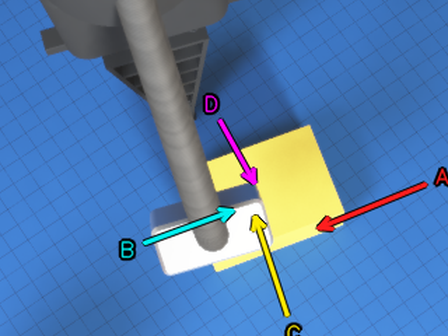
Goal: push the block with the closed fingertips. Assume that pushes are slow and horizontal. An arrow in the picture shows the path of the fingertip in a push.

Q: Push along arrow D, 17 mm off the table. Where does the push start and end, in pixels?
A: From (220, 120) to (253, 181)

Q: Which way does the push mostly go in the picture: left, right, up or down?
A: down

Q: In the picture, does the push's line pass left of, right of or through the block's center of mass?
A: Through it

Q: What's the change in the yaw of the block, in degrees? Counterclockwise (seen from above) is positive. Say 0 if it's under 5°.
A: 0
